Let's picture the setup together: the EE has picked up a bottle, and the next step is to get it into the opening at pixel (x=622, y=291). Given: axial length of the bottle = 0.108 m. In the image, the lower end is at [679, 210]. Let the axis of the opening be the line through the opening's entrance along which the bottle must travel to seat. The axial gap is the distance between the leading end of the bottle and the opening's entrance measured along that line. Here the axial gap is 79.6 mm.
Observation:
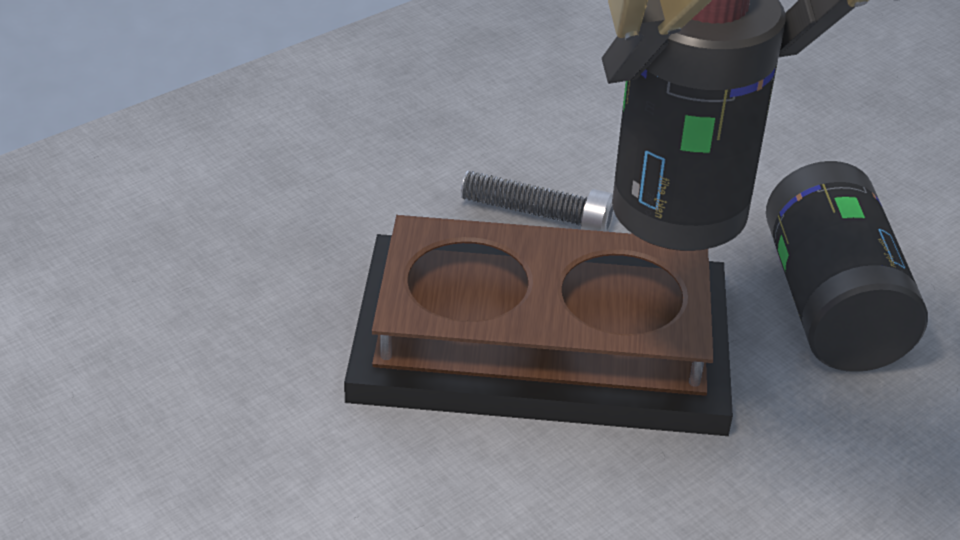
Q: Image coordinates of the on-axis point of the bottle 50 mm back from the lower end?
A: [694, 108]
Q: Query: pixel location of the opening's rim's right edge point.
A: [683, 299]
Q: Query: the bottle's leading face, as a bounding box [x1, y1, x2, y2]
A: [617, 173, 742, 251]
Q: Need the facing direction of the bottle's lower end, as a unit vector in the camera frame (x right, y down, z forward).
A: [-0.03, 0.76, 0.65]
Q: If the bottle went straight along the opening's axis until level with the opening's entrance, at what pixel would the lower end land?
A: [657, 353]
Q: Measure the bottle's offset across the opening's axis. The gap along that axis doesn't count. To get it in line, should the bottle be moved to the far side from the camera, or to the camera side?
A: To the far side from the camera, 38 mm.
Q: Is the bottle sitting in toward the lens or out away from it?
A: in
